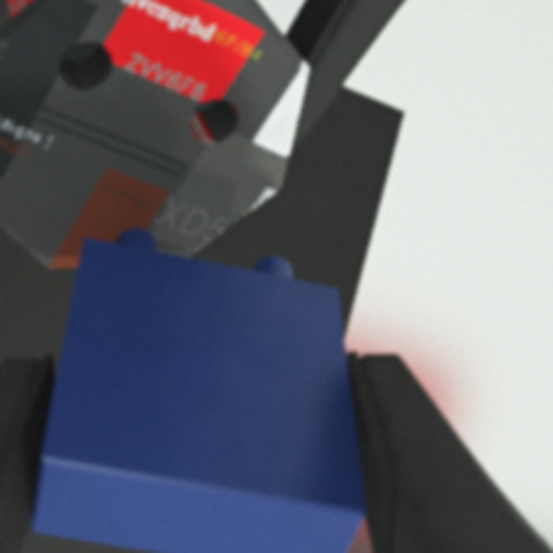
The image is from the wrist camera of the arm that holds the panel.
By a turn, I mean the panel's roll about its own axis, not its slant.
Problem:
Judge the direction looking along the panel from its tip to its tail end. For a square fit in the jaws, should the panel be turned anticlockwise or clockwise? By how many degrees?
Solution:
Clockwise, 14.6°
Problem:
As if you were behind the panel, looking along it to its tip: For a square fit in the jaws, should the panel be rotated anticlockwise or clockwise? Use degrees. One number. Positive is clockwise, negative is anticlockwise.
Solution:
-14.6
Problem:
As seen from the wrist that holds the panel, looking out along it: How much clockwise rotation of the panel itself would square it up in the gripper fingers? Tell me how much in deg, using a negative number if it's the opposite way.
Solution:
-14.6
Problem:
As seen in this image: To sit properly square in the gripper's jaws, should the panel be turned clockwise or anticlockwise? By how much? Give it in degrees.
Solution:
Anticlockwise, 14.6°
